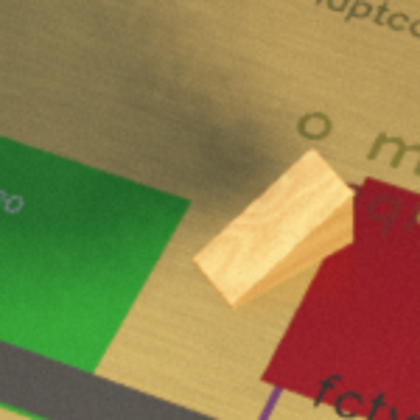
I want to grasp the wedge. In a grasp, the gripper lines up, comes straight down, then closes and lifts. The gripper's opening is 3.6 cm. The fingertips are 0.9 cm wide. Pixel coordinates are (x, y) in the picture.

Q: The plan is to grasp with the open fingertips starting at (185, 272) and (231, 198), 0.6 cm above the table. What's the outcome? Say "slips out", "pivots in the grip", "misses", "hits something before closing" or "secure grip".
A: slips out
